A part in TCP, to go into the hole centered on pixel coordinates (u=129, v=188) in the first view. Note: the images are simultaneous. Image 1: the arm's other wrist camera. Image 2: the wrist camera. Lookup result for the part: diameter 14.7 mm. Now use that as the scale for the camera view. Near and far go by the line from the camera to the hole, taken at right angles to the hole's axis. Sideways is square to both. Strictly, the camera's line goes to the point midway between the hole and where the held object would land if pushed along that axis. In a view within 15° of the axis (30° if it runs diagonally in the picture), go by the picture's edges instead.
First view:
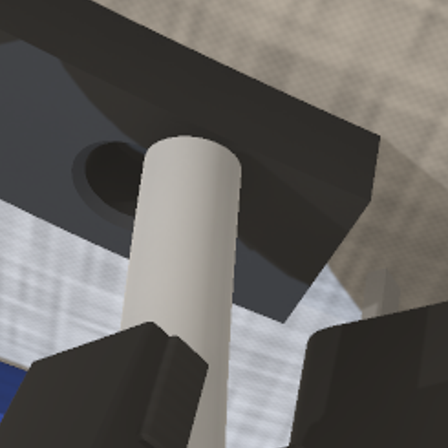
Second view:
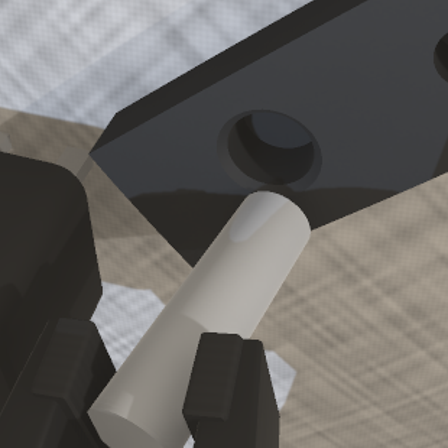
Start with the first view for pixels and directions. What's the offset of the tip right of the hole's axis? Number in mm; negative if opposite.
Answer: 7.8
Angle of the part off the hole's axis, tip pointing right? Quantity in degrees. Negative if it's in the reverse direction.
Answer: -11
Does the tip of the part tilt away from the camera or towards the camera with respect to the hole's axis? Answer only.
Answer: Towards
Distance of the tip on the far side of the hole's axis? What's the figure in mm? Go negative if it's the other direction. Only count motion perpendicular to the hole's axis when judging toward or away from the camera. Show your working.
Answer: The first view: tip at [192, 166], hole at [129, 188]
The second view: tip at [275, 221], hole at [268, 155]
Let g be the gap along the axis, d the offset away from the first view's camera, and s the offset to the right in the first view
s ≈ 7.8 mm
In the first view it looks -7.0 mm out along the axis: 0.75 g + 0.66 d - 0.02 s = -7.0
In the second view it looks 11.9 mm out along the axis: 0.62 g - 0.47 d + 0.63 s = 11.9
Solving: g = 1.8 mm, d = -12.4 mm
Final answer: -12.4
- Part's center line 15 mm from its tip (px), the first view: [183, 252]
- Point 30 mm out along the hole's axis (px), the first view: [69, 336]
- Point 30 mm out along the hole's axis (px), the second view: [230, 268]
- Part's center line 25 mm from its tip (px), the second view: [216, 309]
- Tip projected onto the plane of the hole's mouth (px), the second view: [277, 215]
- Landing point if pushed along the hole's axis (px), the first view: [196, 158]
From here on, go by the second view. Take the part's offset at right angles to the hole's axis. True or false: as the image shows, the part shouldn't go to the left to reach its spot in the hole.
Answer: False
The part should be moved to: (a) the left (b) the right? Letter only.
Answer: a
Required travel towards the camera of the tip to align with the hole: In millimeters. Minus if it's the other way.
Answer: 13.8
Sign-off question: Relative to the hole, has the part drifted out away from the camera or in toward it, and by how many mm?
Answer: Out away from the camera, 13.8 mm
